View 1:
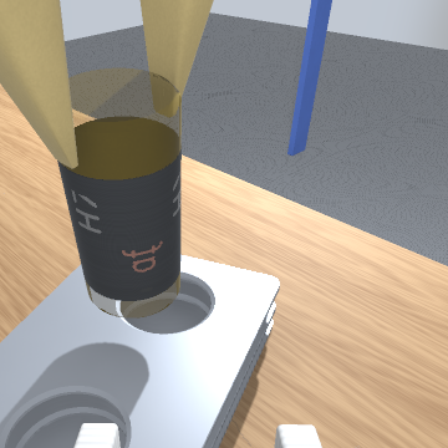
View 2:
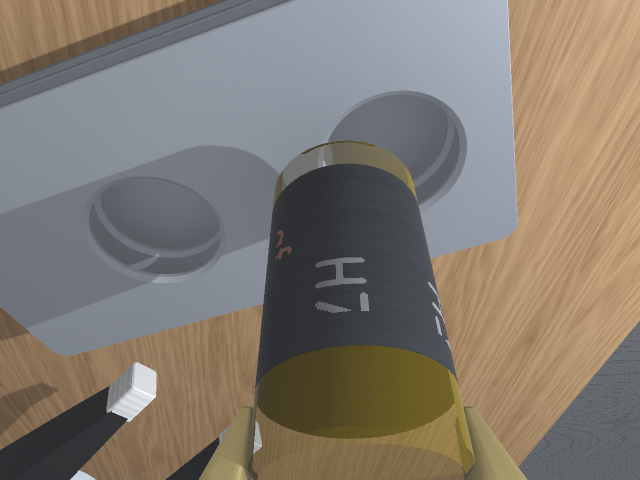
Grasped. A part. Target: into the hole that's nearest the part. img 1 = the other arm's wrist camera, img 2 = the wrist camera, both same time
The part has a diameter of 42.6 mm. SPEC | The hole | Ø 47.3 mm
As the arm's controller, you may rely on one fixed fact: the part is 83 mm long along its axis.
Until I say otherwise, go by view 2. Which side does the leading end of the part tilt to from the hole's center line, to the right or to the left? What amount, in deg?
5° right

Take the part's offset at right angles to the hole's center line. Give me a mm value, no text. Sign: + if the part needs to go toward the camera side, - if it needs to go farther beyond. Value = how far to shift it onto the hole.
-6.2

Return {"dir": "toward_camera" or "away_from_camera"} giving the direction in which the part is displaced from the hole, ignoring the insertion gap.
{"dir": "toward_camera"}

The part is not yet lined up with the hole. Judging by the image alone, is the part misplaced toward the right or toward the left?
Toward the left

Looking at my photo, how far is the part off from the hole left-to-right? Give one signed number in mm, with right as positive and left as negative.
-17.8 mm

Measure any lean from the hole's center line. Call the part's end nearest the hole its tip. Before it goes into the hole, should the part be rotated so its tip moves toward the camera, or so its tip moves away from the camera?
It should be rotated so its tip moves away from the camera.

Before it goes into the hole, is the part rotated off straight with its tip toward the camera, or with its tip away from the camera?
It's rotated with its tip toward the camera.
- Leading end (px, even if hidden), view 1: [134, 286]
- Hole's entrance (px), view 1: [165, 300]
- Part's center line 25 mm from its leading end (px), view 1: [129, 243]
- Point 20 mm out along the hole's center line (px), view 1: [163, 267]
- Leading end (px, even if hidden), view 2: [343, 195]
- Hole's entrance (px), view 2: [392, 162]
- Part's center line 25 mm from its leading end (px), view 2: [347, 255]
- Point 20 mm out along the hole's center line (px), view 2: [404, 196]
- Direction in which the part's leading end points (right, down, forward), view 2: [0.00, -0.72, 0.70]
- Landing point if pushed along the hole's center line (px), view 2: [337, 162]
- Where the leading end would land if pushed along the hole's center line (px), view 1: [138, 317]

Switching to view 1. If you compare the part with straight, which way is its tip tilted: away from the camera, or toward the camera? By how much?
Away from the camera, 7 degrees
